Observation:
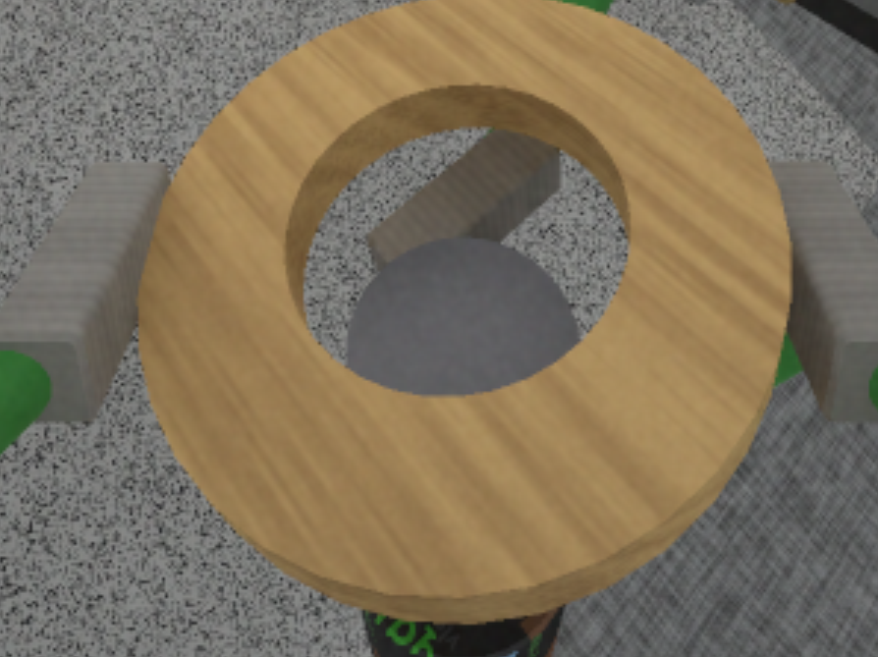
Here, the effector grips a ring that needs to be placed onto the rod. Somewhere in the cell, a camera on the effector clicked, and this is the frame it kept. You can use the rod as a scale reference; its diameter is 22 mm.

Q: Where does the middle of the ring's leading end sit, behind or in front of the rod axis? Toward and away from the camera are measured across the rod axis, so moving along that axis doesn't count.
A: behind

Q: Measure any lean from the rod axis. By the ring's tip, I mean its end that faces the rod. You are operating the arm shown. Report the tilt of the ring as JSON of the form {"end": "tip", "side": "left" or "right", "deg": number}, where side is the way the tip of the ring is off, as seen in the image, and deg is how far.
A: {"end": "tip", "side": "right", "deg": 7}

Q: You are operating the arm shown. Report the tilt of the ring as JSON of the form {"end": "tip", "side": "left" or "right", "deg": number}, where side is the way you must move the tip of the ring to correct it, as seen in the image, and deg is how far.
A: {"end": "tip", "side": "left", "deg": 7}

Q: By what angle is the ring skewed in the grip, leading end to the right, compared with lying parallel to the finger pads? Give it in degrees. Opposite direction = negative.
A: +7

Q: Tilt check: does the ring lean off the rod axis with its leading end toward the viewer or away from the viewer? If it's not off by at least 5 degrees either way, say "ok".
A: ok

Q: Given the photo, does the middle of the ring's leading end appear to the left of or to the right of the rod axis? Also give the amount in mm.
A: 0.1 mm right

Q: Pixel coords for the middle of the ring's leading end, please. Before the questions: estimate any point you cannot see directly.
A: (464, 261)

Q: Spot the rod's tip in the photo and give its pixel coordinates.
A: (463, 341)

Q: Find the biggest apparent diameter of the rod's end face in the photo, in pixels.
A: 234

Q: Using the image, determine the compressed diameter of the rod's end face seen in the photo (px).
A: 228

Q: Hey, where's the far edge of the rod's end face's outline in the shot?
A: (463, 237)

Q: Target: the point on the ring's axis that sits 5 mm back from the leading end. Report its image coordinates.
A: (458, 233)

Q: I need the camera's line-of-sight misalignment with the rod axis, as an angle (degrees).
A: 26

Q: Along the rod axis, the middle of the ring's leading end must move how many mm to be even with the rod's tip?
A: 3.8 mm

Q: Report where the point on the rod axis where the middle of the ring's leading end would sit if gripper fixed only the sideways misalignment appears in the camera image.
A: (463, 321)

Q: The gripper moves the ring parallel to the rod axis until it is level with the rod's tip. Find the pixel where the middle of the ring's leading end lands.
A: (464, 281)
